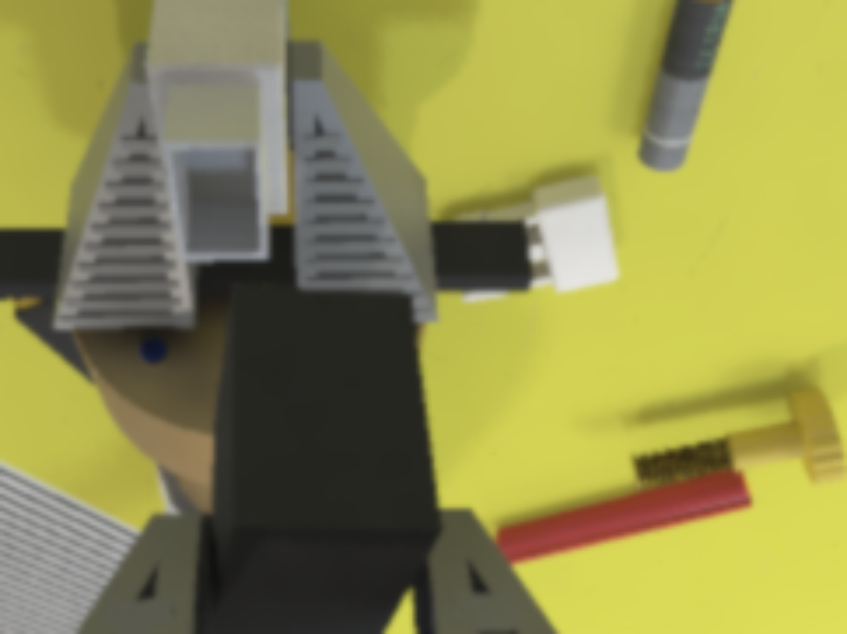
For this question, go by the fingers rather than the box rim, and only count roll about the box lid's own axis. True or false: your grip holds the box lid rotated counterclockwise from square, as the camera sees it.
False

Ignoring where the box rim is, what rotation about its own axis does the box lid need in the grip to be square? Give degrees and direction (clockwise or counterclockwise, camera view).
8.8° counterclockwise

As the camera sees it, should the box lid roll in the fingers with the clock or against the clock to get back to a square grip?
against the clock

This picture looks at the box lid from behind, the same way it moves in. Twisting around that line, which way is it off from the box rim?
Clockwise.

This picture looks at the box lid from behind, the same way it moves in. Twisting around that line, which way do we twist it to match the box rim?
Counterclockwise.

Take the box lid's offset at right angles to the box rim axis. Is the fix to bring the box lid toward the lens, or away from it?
Away from the lens, 6.1 mm.

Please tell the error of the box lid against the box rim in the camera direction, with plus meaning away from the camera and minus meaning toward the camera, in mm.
-6.1 mm

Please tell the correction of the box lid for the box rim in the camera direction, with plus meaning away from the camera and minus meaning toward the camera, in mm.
+6.1 mm

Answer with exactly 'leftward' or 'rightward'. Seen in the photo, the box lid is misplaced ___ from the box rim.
rightward

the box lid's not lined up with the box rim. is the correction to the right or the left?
to the left

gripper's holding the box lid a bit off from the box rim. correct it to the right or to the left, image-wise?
to the left

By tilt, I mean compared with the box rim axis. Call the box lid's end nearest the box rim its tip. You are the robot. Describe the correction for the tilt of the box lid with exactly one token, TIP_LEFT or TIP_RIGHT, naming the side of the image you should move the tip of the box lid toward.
TIP_RIGHT

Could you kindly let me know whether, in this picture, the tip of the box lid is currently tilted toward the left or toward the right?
The tip is tilted toward the left.

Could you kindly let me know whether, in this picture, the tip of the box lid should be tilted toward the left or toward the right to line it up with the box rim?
The tip should be tilted toward the right.

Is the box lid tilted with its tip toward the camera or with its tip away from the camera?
It's tilted 2.9° with its tip toward the camera.

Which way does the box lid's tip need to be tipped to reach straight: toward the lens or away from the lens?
Away from the lens, by 2.9°.
